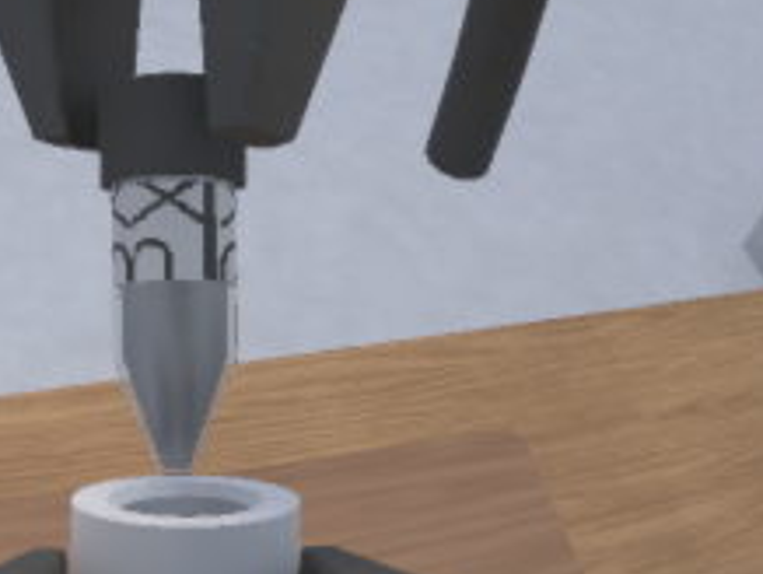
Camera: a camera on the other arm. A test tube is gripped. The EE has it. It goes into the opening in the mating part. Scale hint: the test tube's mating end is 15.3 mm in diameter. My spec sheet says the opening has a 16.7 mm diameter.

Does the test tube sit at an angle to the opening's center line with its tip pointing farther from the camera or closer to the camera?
Closer
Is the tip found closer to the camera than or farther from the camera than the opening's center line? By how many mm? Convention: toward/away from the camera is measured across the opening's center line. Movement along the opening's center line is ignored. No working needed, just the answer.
Closer, 3 mm
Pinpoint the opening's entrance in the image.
(185, 498)
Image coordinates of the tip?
(176, 474)
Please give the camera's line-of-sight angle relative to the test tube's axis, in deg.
83°
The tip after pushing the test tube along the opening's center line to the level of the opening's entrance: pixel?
(175, 502)
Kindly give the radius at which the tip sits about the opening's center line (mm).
3 mm
